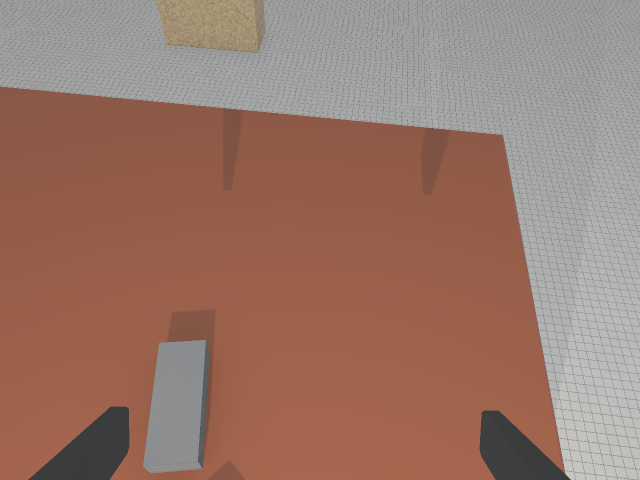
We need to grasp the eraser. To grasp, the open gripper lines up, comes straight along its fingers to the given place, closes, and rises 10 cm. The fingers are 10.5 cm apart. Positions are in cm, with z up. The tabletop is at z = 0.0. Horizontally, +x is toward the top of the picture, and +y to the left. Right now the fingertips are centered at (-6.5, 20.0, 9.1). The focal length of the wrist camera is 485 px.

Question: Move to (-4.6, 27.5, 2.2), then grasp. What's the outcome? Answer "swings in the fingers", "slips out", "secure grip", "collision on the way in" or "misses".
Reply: misses

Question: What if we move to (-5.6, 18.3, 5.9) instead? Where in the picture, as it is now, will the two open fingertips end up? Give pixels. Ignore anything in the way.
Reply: (206, 430) and (494, 432)

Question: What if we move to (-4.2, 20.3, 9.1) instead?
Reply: (137, 354) and (457, 358)

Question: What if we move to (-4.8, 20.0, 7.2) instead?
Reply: (156, 394) and (455, 398)

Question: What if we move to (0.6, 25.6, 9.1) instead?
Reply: (25, 236) and (298, 241)

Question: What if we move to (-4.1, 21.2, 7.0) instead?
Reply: (127, 376) and (416, 379)

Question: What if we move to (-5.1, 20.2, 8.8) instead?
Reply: (137, 384) and (461, 388)
